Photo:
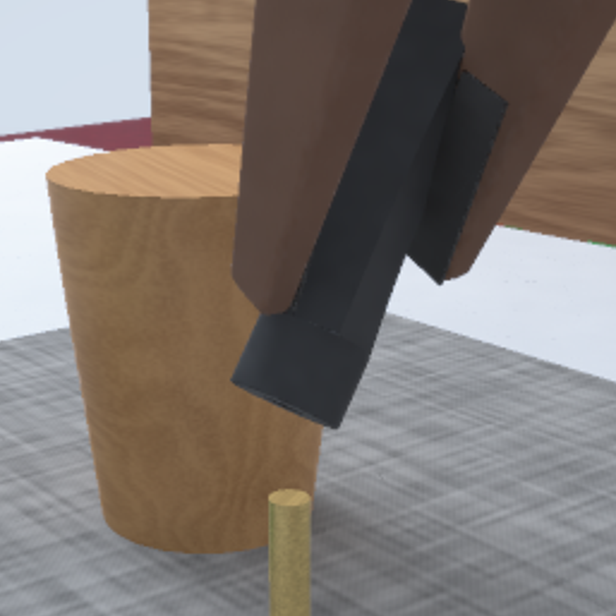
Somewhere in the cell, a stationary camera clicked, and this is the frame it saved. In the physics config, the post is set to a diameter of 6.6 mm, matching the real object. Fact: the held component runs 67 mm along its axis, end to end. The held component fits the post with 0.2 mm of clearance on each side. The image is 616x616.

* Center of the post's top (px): (289, 497)
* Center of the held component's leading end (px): (283, 405)
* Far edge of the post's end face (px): (289, 489)
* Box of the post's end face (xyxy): [268, 489, 310, 506]
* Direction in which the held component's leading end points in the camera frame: [-0.42, 0.91, -0.09]
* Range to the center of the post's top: 21.6 cm
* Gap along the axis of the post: 14.8 mm
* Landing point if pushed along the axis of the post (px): (283, 494)

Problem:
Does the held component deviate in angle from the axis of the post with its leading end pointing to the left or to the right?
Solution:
Left

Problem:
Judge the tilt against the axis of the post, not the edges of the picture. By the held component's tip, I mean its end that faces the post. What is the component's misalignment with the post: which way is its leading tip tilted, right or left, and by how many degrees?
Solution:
Left, 24 degrees

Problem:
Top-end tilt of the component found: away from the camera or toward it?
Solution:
The top end is tilted 23° away from the camera.

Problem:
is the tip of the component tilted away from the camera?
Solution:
no
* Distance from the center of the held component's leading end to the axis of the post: 1.6 mm
